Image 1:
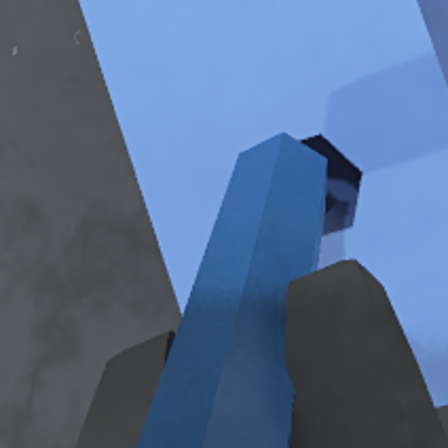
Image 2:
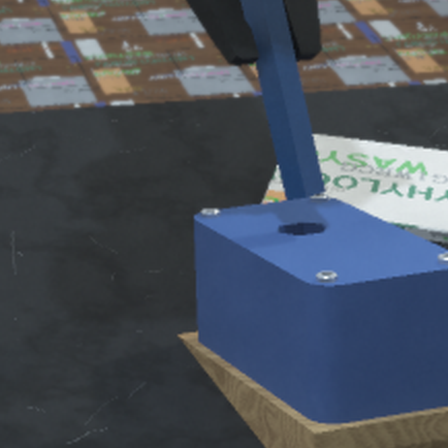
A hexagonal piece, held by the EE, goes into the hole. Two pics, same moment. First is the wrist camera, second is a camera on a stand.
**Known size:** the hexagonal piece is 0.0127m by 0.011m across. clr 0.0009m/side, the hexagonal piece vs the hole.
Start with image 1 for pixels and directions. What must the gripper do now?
Tilt the hexagonal piece's rear end 10.3 deg left and 8.0 deg up in the image, pivoting on its tip. Roll it 7.1 deg clockwise, as seen from its rear end. Move the hexagonal piece 1.0 mm right and 3.4 mm down in the image. Then guide it straight in.
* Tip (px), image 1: [282, 180]
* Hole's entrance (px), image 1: [310, 188]
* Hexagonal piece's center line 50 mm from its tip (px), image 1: [228, 409]
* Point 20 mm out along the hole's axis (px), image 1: [268, 229]
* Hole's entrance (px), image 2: [301, 228]
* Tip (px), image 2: [305, 195]
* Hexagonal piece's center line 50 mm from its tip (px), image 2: [265, 19]
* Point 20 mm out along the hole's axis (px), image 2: [299, 159]
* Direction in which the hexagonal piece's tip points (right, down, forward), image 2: [0.24, 0.97, 0.08]
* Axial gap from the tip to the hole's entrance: 10.6 mm
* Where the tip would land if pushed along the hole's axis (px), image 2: [306, 231]
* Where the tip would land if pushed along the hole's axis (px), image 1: [303, 161]
